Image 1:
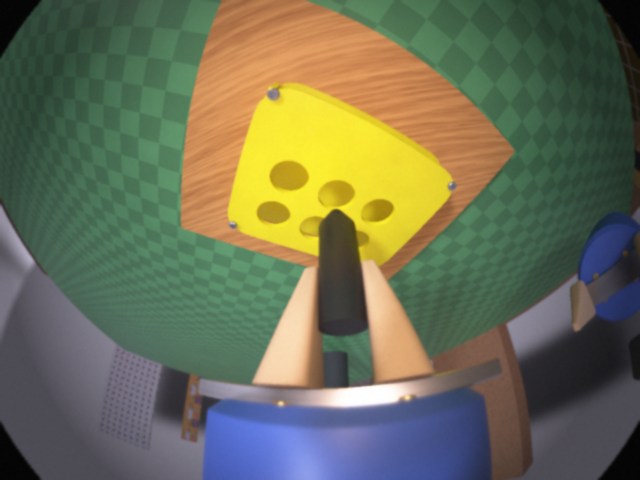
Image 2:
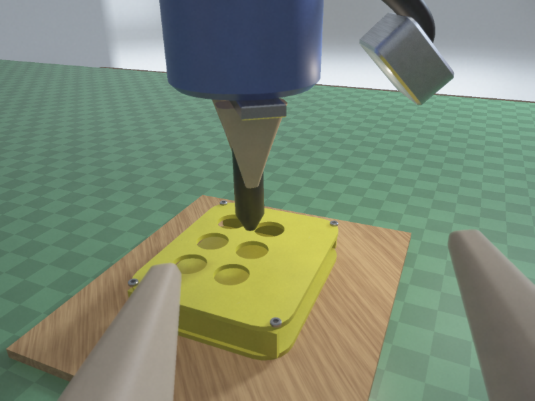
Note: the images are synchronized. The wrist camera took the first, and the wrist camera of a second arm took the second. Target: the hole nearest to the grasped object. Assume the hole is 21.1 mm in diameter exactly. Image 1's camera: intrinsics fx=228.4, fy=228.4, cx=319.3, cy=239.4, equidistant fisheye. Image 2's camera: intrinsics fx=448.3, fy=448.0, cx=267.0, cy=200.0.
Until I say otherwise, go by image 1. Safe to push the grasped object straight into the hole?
Yes. It's lined up and straight, so slide it straight in.
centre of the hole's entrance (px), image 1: (336, 195)
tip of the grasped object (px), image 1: (336, 213)
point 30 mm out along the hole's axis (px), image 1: (339, 234)
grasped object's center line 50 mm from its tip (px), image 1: (342, 303)
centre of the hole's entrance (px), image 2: (251, 249)
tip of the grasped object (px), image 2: (250, 228)
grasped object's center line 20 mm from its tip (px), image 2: (249, 199)
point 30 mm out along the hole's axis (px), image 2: (250, 207)
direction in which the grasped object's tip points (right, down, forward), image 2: [0.02, 0.90, 0.44]
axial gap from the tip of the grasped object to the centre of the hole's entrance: 15 mm
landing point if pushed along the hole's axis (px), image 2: (251, 248)
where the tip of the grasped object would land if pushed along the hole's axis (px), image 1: (334, 196)
